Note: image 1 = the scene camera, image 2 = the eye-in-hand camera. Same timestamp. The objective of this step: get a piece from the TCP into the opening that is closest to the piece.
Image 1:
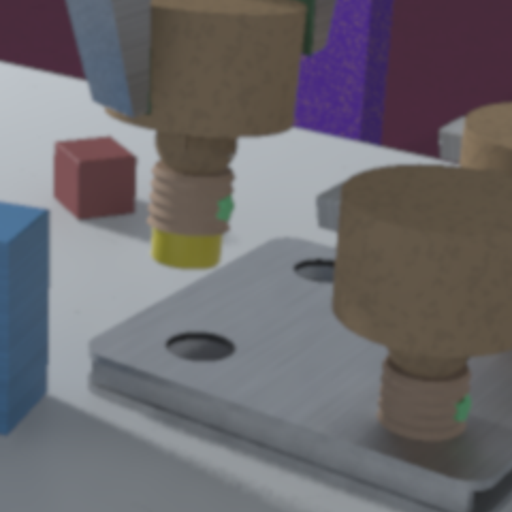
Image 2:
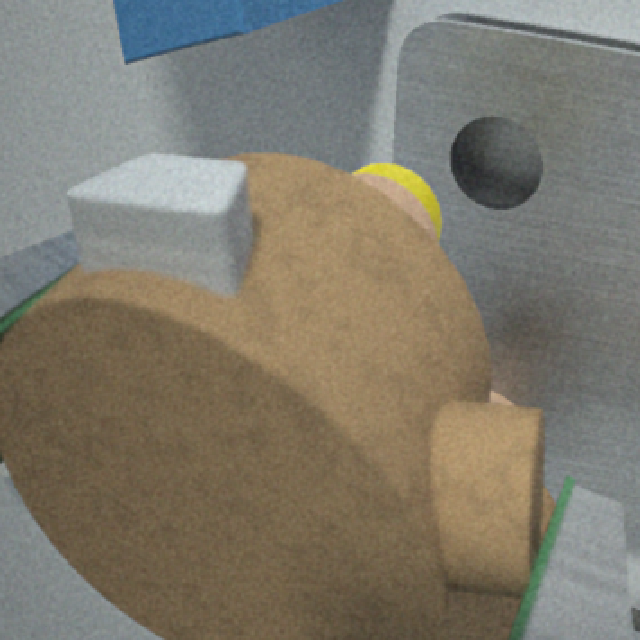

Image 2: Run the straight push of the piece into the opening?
Not yet. Swing the piece's rear end 6° left, pivoting on its tip. Shift the piece 8.7 mm right and 2.1 mm down in the image. Then push it straight in.
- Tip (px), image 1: [185, 260]
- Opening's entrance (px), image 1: [200, 346]
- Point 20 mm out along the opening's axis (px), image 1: [204, 273]
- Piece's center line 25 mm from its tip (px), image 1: [194, 159]
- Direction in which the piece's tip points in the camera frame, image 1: [-0.06, 0.96, 0.26]
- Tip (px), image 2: [390, 215]
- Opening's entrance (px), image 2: [495, 163]
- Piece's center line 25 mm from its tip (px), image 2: [331, 300]
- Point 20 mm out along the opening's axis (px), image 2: [458, 208]
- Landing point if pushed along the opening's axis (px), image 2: [449, 155]
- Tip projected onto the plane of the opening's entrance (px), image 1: [180, 358]

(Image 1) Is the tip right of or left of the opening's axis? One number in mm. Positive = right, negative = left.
-4.7
